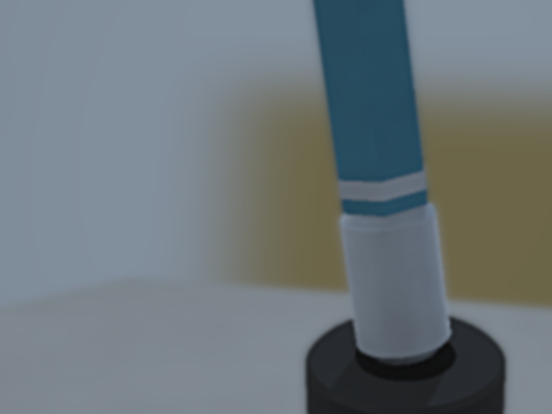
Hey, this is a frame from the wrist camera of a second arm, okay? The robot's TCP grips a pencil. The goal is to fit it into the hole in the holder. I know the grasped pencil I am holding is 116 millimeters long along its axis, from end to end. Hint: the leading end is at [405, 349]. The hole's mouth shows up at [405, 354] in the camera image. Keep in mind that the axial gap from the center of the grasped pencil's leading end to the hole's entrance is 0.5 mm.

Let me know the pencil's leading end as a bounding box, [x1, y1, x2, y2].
[372, 334, 438, 364]
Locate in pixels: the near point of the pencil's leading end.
[404, 363]
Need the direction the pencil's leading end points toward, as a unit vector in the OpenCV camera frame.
[0.12, 0.96, 0.27]
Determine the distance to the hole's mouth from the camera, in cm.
8.1 cm
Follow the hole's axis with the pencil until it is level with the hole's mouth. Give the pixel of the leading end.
[405, 355]
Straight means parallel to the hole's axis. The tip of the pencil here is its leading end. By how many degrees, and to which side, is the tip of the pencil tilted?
7° to the right
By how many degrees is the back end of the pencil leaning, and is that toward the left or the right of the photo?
7°, toward the left.
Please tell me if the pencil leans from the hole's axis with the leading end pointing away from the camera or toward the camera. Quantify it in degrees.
toward, 5°
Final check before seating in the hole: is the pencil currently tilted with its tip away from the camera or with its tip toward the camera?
It is tilted with its tip 5° toward the camera.
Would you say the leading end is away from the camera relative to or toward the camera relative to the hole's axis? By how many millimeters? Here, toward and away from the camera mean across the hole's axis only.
0.0 mm
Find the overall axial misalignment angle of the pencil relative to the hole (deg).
8°
